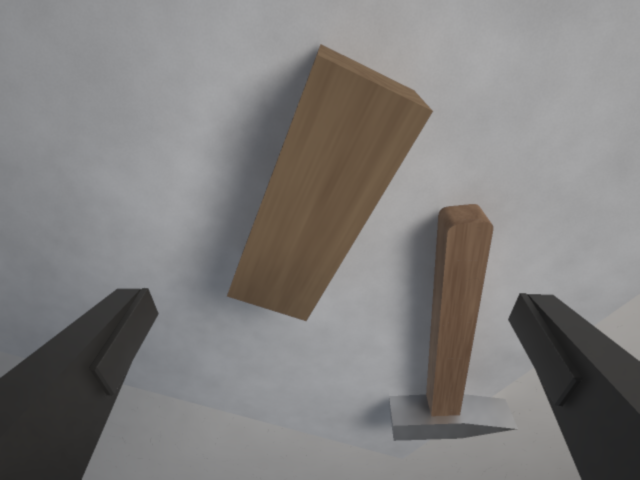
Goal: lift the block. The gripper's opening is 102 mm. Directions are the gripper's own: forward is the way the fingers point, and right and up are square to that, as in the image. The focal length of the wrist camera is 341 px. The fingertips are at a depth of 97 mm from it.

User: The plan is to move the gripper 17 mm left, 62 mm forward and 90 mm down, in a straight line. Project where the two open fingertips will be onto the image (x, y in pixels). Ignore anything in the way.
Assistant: (215, 333) and (388, 336)

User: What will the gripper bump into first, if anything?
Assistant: Nothing
